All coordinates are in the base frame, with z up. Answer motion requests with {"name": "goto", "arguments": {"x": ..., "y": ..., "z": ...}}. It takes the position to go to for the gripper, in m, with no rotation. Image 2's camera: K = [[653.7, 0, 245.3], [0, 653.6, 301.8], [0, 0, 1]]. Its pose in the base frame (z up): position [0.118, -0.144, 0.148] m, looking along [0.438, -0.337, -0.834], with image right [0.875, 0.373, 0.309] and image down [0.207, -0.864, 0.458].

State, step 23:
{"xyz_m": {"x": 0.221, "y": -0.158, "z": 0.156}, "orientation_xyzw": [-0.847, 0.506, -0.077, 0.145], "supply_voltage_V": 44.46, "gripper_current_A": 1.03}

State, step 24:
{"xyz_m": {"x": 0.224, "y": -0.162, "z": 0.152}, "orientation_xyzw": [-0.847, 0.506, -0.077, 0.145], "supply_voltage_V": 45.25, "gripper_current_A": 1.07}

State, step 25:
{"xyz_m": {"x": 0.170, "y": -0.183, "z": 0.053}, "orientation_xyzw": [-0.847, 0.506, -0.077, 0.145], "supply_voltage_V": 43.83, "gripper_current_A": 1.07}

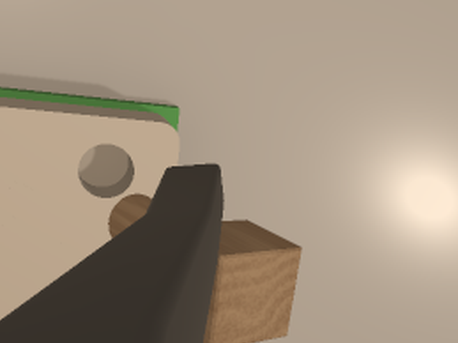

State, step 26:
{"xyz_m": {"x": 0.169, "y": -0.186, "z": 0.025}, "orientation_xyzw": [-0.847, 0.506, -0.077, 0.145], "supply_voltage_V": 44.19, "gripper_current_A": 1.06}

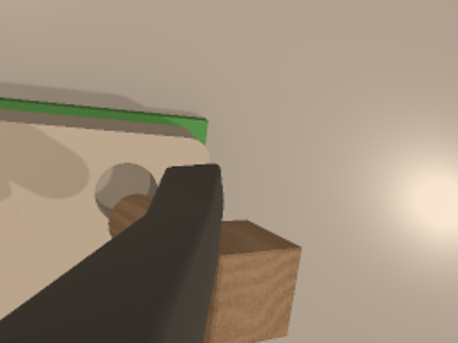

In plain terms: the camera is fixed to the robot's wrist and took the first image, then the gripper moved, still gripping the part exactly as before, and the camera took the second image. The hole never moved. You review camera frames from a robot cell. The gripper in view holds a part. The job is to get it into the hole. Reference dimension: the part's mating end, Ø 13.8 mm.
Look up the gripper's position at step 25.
{"x": 0.170, "y": -0.183, "z": 0.053}
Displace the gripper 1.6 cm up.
{"name": "goto", "arguments": {"x": 0.169, "y": -0.186, "z": 0.041}}
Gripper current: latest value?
1.06 A
